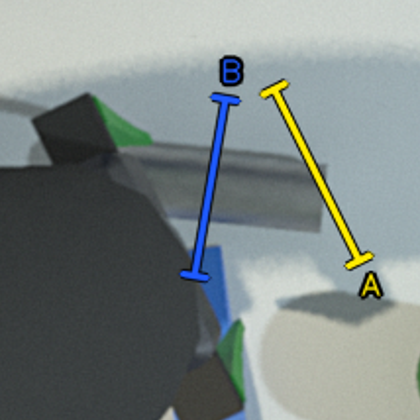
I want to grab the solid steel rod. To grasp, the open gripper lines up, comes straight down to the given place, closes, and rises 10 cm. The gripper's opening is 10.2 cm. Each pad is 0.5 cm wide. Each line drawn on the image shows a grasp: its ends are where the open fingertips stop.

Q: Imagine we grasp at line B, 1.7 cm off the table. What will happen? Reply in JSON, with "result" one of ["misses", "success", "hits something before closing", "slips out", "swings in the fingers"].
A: {"result": "success"}
